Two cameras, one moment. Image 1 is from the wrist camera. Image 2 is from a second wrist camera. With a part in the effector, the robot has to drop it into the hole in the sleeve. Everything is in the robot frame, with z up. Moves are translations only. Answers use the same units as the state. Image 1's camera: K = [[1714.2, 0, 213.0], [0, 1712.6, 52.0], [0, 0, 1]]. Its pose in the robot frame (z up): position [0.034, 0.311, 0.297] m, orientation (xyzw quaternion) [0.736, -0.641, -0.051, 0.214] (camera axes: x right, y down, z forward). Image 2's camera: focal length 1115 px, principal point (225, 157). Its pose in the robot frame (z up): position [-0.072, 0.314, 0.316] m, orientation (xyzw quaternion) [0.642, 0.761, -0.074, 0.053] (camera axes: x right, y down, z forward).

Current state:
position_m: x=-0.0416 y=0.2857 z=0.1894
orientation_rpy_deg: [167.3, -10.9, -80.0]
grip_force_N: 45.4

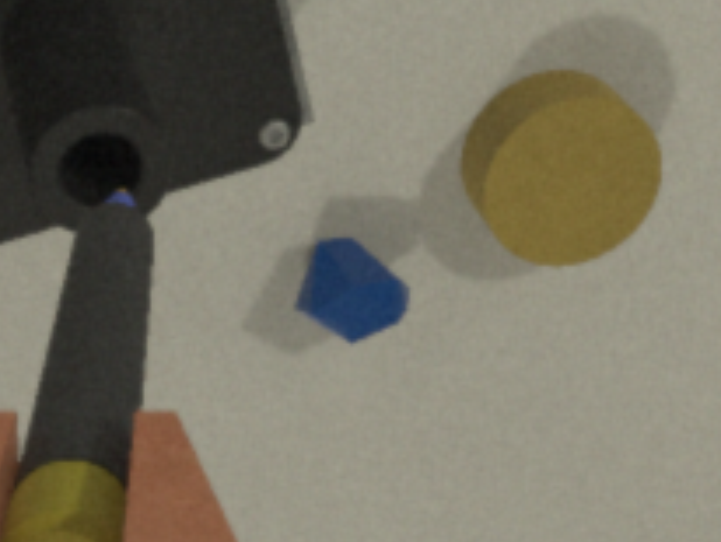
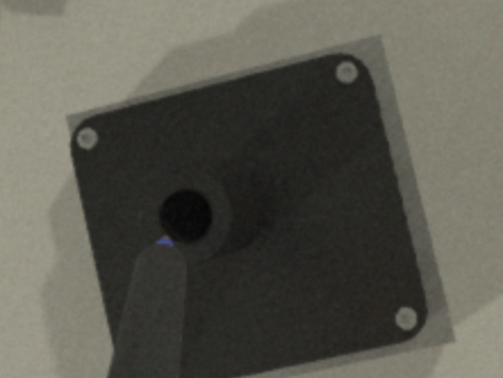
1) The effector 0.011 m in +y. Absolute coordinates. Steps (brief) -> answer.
Now at x=-0.0416 y=0.2857 z=0.1894
Move by x=0.0000 y=0.0110 z=0.0000
x: -0.0416 + 0.0000 = -0.0416
y: 0.2857 + 0.0110 = 0.2967
z: 0.1894 + 0.0000 = 0.1894
=> x=-0.0416 y=0.2967 z=0.1894

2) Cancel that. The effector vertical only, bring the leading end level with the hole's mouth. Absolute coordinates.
x=-0.0416 y=0.2857 z=0.1760
